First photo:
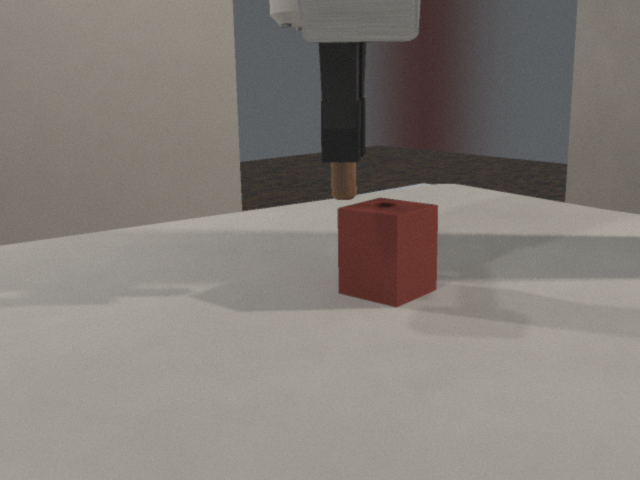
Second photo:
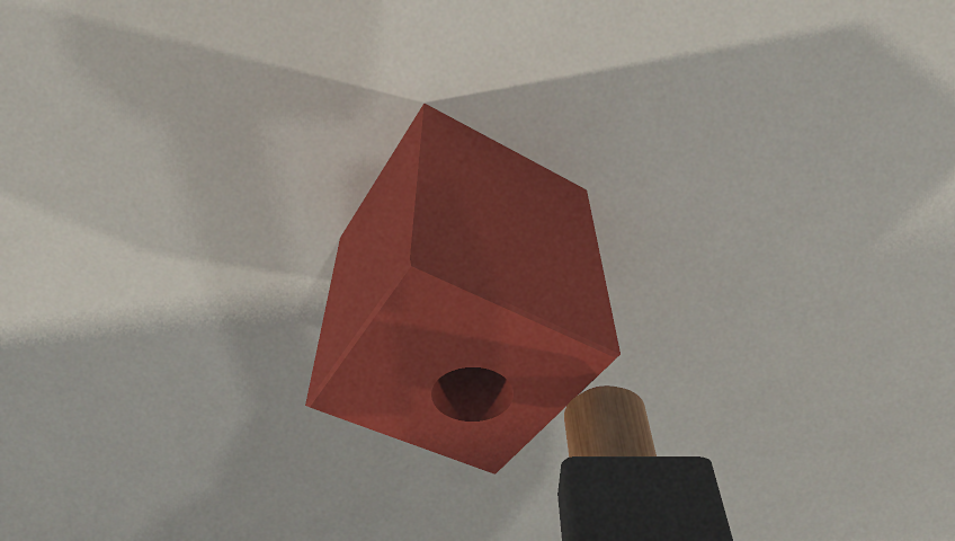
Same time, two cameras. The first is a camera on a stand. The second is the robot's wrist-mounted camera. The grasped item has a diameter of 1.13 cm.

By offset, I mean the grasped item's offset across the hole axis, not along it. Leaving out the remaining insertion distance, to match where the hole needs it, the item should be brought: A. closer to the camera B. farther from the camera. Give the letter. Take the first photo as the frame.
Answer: A
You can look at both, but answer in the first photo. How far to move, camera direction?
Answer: 1 mm toward the camera.
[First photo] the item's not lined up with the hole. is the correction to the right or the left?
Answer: to the right
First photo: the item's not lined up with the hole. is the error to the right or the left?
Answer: to the left
